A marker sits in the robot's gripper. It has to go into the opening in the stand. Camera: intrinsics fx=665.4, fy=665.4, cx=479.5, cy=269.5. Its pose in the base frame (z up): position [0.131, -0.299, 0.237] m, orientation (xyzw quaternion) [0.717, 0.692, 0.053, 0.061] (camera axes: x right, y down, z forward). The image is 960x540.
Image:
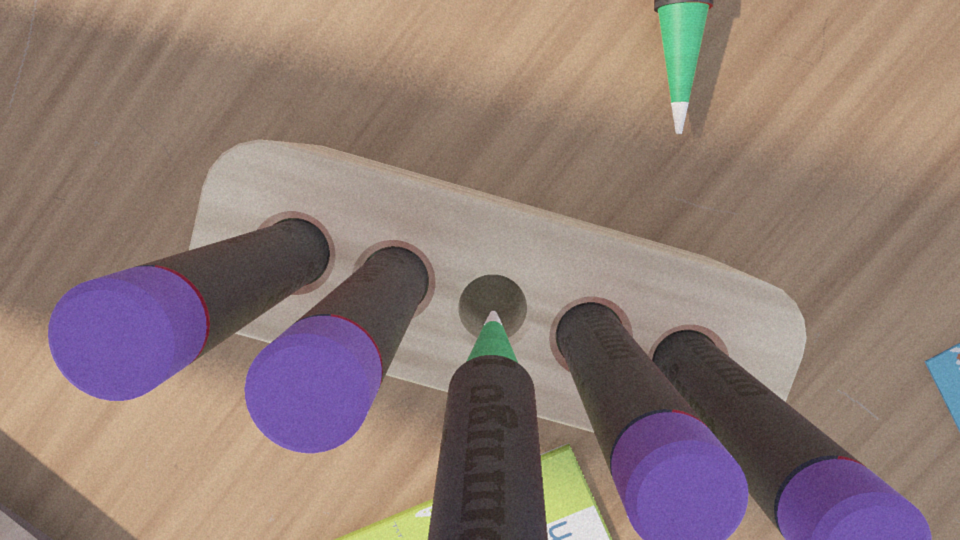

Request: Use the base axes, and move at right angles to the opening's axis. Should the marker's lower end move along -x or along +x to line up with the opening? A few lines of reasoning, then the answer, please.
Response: Move right ≈ -0.1 mm, along [0.04, 1.00, 0.00]
Move toward the bottom of the picture ≈ 1.0 mm, along [1.00, -0.04, 0.00]
x: -0.1 × 0.04 + 1.0 × 1.0 = 1.0 mm
Answer: +x

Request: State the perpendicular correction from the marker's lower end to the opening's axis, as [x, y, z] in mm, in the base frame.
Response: [1.0, -0.1, 0.0]

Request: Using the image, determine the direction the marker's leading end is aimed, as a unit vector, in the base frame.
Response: [-0.20, 0.03, -0.98]

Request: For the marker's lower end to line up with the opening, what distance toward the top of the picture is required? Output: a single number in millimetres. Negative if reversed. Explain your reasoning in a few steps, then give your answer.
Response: Leading end at (493, 314), opening at (492, 309)
Gap along the axis ≈ 8.0 mm
Pushed straight in, it lands at (493, 305)
Its miss has a component of 4.7 px toward the top of the picture
Scale that way ≈ 4.88 px/mm
Offset = 4.7 / 4.88 = 1.0 mm
Answer: -1.0

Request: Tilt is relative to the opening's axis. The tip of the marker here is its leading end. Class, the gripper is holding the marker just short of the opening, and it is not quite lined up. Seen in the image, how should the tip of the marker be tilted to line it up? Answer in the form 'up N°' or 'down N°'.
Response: down 12°

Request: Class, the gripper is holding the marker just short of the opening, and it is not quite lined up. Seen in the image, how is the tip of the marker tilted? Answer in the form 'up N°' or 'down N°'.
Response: up 12°

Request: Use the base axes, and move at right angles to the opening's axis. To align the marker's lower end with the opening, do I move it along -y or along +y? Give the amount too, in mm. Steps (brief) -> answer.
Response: Move right ≈ -0.1 mm, along [0.04, 1.00, 0.00]
Move toward the bottom of the picture ≈ 1.0 mm, along [1.00, -0.04, 0.00]
y: -0.1 × 1.0 + 1.0 × -0.04 = -0.1 mm
Answer: -y, 0.1 mm

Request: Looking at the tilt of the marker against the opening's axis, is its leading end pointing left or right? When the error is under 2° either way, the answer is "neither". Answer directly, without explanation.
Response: neither

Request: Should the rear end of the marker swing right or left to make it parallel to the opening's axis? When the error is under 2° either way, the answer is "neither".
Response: neither

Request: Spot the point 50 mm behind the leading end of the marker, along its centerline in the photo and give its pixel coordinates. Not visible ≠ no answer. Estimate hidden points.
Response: (489, 492)

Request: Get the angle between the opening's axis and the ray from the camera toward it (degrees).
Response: 13°

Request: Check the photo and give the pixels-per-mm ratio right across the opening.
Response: 5.0

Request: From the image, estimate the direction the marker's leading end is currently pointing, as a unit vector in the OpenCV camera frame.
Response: [0.03, -0.36, 0.93]

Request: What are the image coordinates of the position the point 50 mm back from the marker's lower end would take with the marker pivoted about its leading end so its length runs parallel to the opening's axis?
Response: (498, 413)
